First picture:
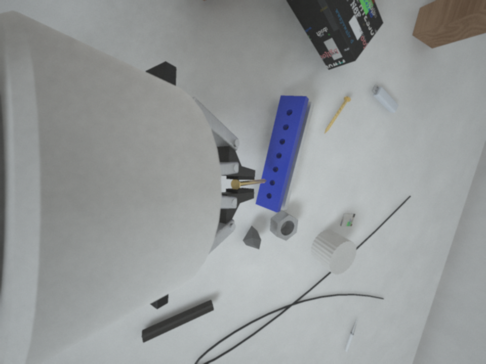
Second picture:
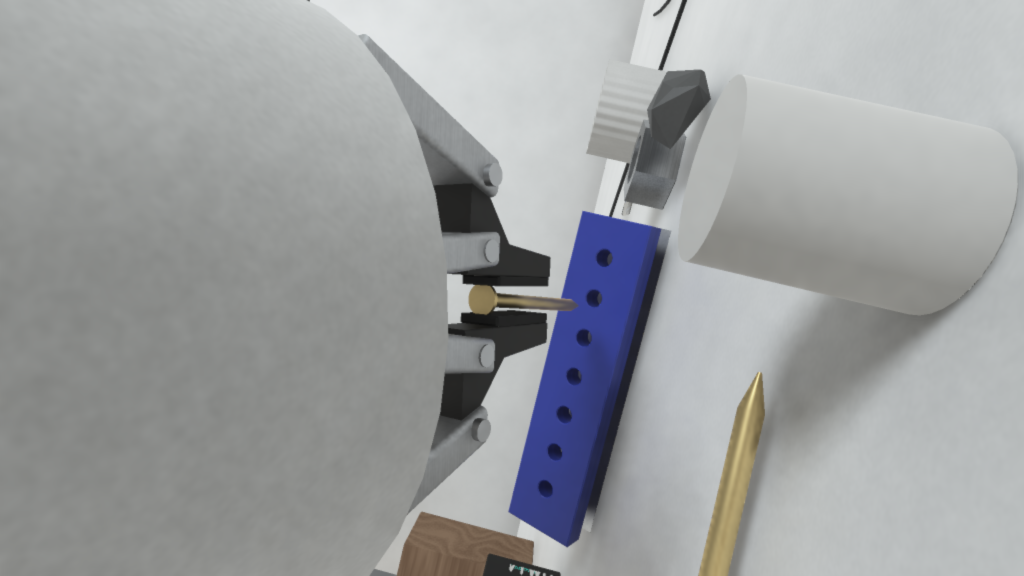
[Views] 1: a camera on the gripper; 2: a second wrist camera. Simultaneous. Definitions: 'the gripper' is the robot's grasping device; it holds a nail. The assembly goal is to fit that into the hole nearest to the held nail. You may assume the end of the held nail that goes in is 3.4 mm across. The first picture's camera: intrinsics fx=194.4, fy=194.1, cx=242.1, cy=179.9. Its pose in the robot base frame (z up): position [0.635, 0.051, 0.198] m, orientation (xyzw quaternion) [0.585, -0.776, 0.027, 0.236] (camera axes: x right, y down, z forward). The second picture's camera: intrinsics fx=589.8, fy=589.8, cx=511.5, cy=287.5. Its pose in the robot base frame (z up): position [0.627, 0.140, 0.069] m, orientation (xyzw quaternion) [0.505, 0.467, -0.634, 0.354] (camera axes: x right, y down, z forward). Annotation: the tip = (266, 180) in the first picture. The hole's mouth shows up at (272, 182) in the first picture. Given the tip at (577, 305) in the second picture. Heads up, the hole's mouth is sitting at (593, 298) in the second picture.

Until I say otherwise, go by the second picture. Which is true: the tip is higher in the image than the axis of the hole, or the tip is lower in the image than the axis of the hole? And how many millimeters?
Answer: lower, 2.0 mm

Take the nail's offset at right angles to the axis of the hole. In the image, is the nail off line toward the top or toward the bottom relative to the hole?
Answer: Toward the bottom

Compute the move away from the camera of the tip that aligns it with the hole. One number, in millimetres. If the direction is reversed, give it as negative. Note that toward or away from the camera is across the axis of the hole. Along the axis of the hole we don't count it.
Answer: 0.2
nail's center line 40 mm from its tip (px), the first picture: (239, 183)
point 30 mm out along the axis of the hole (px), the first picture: (254, 183)
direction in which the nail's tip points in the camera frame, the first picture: [0.57, -0.06, 0.82]
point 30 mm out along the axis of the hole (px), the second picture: (540, 298)
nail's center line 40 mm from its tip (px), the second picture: (494, 300)
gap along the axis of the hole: 10.3 mm
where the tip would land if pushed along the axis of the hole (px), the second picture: (594, 305)
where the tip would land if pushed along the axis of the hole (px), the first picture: (271, 180)
